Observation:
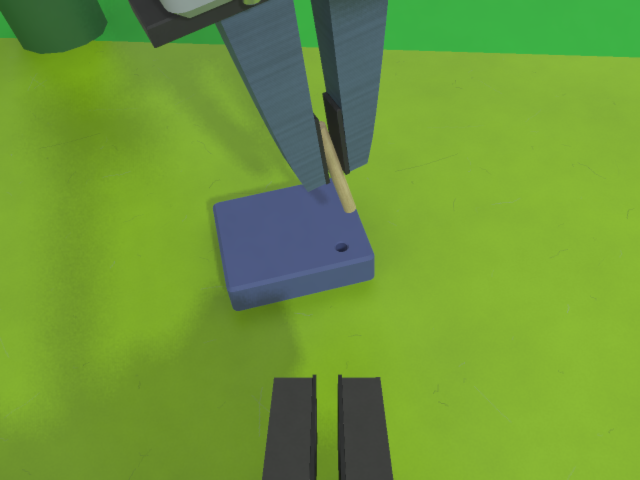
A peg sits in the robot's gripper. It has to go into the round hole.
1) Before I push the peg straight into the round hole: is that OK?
Not yet. Tilt the peg's top 13° right and 2° away from the camera, pivoting on its tip. Shift the peg 4.3 mm left and 1.0 mm toward the camera. Then slide it straight in.
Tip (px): (350, 208)
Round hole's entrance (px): (341, 246)
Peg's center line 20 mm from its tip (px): (336, 172)
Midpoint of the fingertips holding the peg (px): (331, 170)
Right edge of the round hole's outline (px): (347, 246)
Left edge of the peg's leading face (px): (343, 209)
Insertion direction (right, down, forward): [0.07, 0.65, 0.76]
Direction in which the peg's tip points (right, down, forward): [0.28, 0.60, 0.75]
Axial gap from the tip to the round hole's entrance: 21.3 mm
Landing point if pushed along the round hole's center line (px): (351, 244)
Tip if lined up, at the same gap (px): (339, 210)
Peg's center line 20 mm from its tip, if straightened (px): (348, 169)
